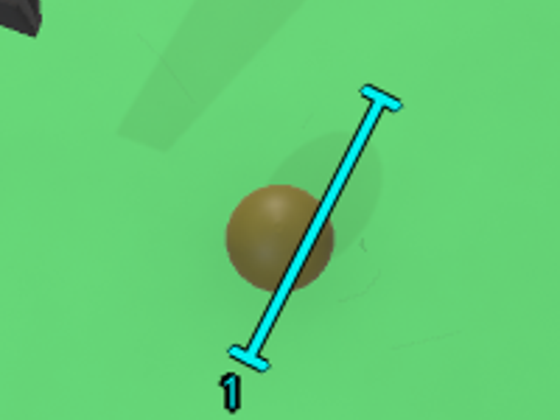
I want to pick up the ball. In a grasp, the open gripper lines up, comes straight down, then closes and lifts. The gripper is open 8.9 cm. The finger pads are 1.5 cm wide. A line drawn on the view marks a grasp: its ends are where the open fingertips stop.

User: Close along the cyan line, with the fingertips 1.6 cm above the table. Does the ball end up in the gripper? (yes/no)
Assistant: yes
